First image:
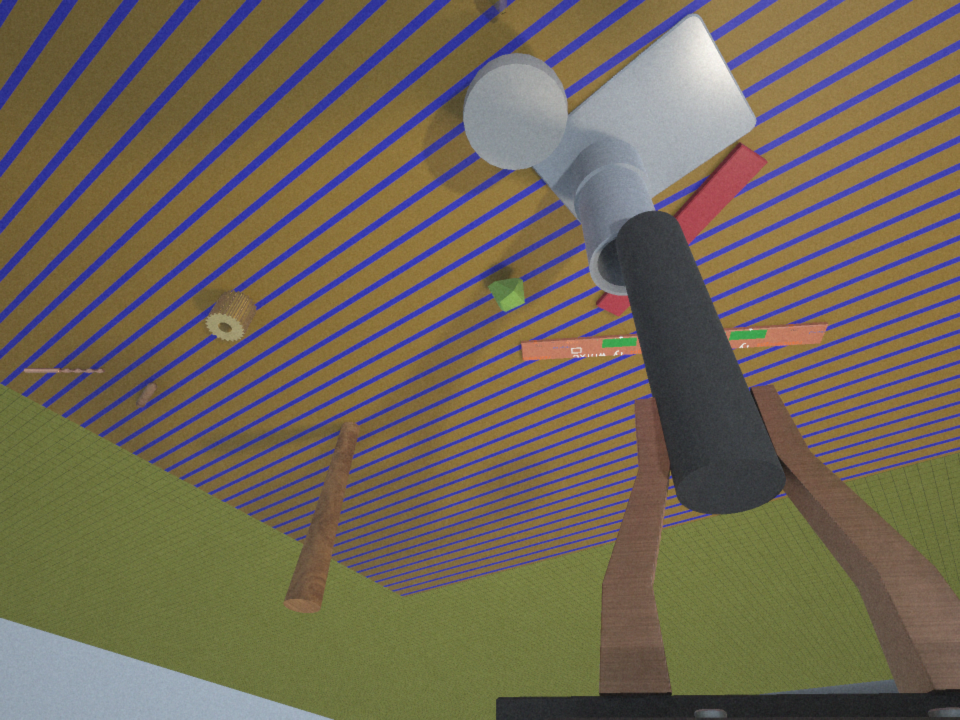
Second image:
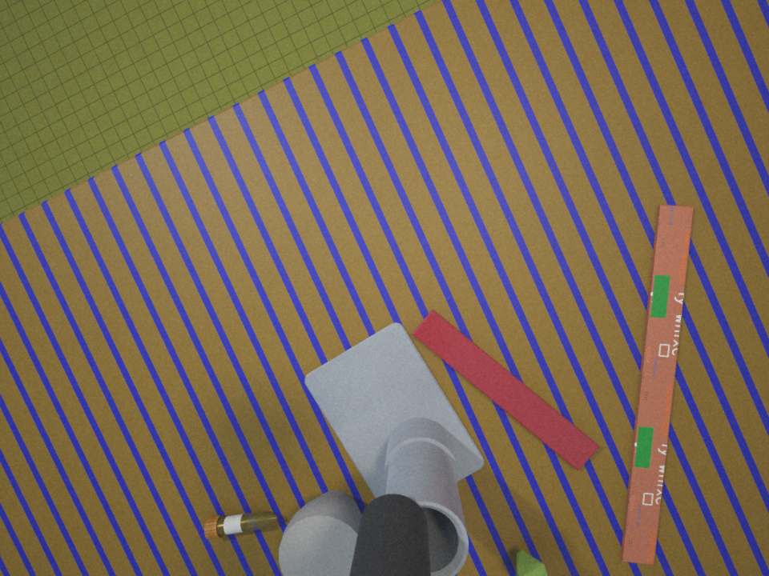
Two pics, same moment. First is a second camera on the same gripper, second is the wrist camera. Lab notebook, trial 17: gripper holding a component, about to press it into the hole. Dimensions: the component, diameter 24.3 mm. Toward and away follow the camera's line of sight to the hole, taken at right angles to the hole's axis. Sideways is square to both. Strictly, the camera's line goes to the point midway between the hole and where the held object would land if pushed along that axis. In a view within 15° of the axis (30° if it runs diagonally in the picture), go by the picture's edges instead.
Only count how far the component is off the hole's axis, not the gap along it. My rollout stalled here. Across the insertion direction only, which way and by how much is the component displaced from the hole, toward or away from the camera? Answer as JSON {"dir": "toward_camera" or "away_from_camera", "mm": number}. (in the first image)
{"dir": "toward_camera", "mm": 9}
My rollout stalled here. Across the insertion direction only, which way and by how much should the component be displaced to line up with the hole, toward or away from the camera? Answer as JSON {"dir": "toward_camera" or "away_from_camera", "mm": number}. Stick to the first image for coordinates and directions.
{"dir": "away_from_camera", "mm": 9}
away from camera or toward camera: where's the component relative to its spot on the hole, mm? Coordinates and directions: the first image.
toward camera, 9 mm
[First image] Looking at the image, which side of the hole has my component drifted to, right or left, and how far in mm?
Right, 9 mm
